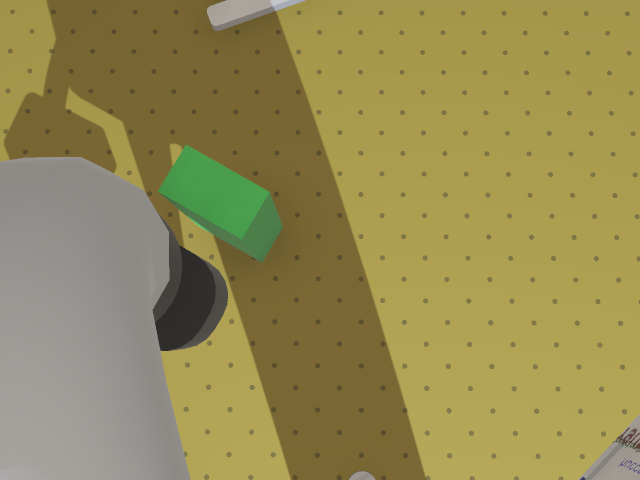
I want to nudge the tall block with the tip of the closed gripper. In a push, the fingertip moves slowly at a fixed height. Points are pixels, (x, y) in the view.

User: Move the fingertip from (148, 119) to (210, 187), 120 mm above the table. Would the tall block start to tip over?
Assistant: Yes
